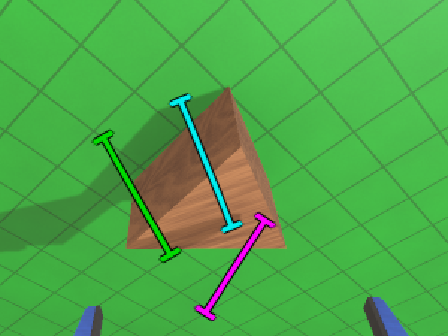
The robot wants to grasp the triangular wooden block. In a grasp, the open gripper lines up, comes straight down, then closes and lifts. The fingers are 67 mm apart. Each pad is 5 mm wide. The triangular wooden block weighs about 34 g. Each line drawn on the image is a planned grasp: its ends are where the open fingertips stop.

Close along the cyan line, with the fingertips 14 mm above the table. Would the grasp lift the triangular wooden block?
Yes.
